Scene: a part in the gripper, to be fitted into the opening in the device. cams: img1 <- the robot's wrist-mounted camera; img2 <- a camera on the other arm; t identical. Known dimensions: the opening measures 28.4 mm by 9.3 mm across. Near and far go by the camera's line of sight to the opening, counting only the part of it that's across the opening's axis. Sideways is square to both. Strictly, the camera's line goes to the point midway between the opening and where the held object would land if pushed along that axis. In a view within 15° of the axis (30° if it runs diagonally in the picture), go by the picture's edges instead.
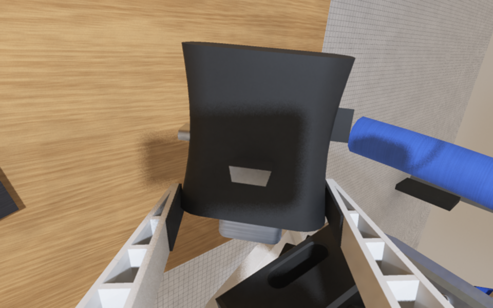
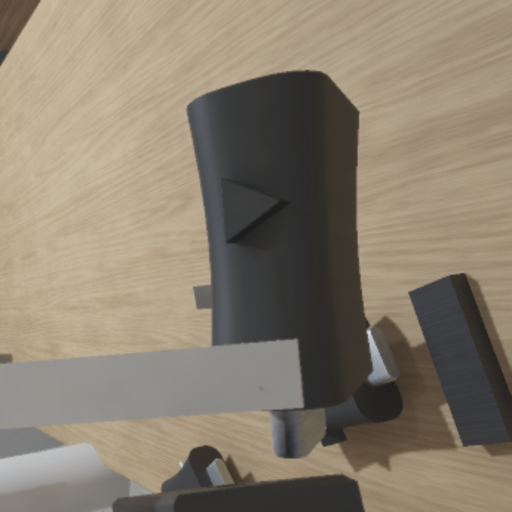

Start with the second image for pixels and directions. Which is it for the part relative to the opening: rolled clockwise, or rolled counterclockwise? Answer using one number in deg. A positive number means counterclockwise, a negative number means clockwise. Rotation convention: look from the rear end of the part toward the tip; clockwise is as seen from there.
-40.6

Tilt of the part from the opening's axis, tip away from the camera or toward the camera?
away

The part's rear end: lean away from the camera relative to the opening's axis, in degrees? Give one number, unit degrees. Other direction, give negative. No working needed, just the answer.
-17.3

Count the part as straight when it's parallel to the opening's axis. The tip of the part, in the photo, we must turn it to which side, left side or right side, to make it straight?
right

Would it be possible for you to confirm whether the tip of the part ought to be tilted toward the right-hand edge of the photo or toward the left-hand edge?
It ought to be tilted toward the right-hand edge.

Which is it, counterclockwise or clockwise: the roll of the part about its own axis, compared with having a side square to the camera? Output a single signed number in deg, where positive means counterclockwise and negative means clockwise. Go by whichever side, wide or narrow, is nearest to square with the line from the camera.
-13.5

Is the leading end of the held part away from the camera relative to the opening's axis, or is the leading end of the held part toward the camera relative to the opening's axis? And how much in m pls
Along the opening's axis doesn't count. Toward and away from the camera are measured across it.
away, 0.0162 m

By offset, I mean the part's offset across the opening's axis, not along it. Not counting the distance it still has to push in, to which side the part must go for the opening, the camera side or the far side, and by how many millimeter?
To the camera side, 16.2 mm.

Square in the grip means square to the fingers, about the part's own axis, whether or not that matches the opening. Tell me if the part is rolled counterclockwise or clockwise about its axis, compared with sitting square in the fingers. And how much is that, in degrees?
clockwise, 9.6 deg

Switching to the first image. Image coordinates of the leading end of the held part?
(249, 236)

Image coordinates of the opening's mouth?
(298, 263)

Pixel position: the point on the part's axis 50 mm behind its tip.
(260, 120)

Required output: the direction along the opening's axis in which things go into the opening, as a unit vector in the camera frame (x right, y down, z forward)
[0.20, 0.84, 0.50]

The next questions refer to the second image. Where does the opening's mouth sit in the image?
(240, 484)

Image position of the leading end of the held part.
(301, 443)

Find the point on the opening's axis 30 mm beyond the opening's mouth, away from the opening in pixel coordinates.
(213, 348)

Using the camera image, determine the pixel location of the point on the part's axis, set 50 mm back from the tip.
(286, 226)

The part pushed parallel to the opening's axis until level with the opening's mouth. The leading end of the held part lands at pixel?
(308, 475)

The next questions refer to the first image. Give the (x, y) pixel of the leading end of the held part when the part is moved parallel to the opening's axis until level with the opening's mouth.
(252, 248)
